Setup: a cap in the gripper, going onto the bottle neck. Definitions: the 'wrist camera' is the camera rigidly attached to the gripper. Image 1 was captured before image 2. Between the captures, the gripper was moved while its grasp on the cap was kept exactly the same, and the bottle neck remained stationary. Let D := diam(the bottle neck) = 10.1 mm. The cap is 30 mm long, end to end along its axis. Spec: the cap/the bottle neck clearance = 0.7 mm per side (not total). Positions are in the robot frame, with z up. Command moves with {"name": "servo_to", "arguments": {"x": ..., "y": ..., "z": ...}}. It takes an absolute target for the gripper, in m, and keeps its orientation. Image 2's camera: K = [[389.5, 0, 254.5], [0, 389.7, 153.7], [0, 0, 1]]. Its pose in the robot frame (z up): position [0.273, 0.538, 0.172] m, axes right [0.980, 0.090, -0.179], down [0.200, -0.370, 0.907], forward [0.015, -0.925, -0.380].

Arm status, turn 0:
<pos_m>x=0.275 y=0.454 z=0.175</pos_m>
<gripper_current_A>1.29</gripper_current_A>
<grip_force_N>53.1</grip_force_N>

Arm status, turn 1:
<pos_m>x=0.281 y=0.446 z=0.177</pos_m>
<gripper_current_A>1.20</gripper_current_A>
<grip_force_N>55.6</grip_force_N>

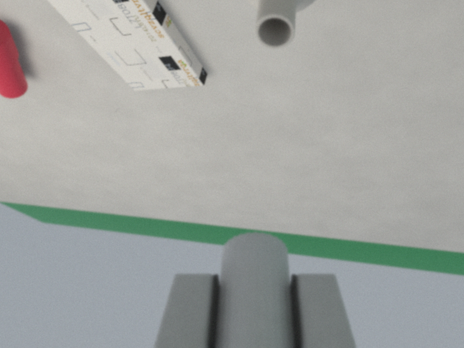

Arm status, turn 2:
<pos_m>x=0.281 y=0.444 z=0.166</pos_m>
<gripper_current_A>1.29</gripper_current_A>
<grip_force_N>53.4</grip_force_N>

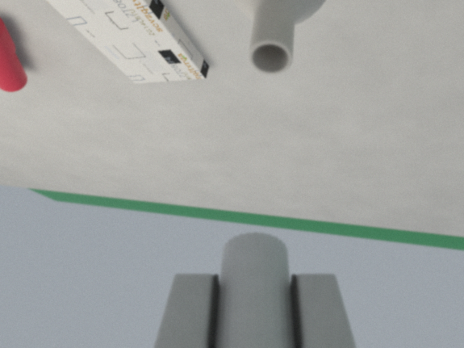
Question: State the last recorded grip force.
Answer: 53.4 N
